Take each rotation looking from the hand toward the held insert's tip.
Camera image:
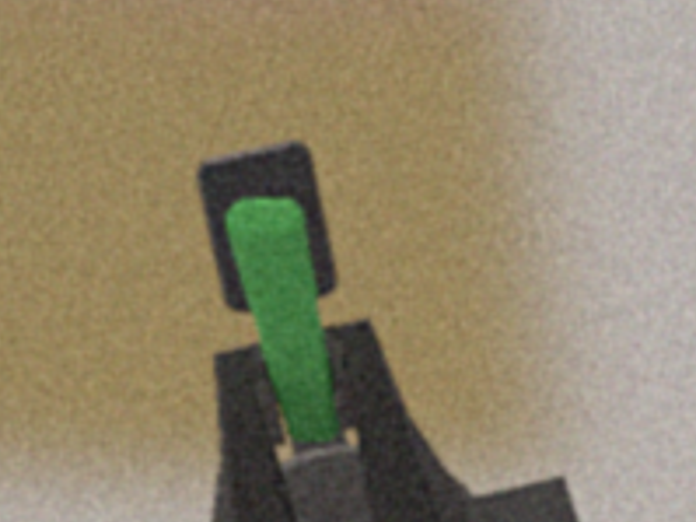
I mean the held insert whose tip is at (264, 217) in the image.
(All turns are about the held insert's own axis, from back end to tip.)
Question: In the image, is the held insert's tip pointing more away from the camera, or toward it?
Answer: toward

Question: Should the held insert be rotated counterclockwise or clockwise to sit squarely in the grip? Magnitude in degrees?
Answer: 11° clockwise
